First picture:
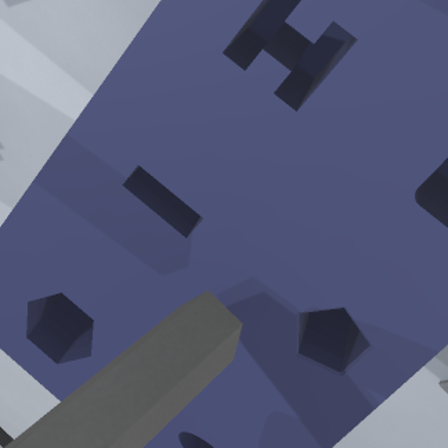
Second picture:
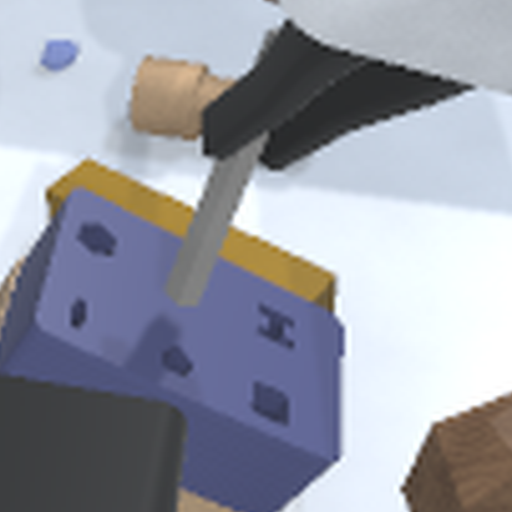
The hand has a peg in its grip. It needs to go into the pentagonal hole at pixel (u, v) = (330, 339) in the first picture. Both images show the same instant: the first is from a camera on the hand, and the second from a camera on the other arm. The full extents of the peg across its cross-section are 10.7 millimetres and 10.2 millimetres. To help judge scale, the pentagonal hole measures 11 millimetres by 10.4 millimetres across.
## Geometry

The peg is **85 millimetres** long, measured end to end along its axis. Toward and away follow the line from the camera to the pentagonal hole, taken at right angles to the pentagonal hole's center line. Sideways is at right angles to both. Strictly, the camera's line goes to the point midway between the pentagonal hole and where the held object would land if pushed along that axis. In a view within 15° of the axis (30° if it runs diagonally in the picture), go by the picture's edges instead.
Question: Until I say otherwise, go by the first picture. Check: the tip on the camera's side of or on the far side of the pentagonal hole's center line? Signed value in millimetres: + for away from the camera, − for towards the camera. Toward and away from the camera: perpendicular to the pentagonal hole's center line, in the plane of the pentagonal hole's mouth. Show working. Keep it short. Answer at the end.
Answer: The first picture: tip at (211, 325), pentagonal hole at (330, 339)
The second picture: tip at (181, 296), pentagonal hole at (177, 360)
Let g be the gap along the axis, d the offset away from the first picture's camera, and s the offset to the right in the first picture
s ≈ -16.6 mm
In the first picture it looks 2.9 mm out along the axis: 0.53 g + 0.84 d + 0.1 s = 2.9
In the second picture it looks 14.8 mm out along the axis: 0.74 g - 0.47 d - 0.48 s = 14.8
Solving: g = 9.1 mm, d = -0.3 mm
Final answer: -0.3

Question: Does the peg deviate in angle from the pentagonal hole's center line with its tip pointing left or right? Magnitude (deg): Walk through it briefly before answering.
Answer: Tip at (211, 325)
20 mm back along its center line: (127, 399)
If it were straight, that would be at (171, 409)
The difference has a component of 46.1 px left
At about 8.05 px/mm, that's 46.1 / 8.05 = 5.7 mm
Its rear end leans asin(5.7 / 20) = 17° that way, so its tip points right
Final answer: Right, 17 degrees

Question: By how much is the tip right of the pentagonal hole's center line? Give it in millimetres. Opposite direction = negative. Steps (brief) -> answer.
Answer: Tip at (211, 325), pentagonal hole at (330, 339)
Gap along the axis ≈ 9.0 mm
Pushed straight in, it lands at (225, 295)
Its miss has a component of 113.2 px left
Scale that way ≈ 6.8 px/mm
Offset = 113.2 / 6.8 = 16.6 mm
Final answer: -16.6

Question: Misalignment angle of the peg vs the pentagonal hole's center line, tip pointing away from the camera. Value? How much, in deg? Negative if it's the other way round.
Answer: -6

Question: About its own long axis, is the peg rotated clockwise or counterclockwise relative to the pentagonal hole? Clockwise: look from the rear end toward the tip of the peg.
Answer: Counterclockwise

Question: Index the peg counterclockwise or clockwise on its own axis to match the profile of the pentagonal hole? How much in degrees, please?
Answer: Clockwise, 23 degrees
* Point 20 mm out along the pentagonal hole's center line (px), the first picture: (311, 423)
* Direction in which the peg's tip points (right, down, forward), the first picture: [0.61, -0.24, 0.75]
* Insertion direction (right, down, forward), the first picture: [0.34, -0.25, 0.91]
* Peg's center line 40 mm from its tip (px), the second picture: (228, 179)
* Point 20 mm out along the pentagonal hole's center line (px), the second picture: (212, 320)
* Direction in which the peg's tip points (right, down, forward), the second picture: [-0.36, 0.84, 0.40]
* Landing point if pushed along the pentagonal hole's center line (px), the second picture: (166, 314)

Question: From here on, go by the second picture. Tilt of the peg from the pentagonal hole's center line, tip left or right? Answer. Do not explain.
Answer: Right

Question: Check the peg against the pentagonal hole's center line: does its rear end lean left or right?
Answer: Left
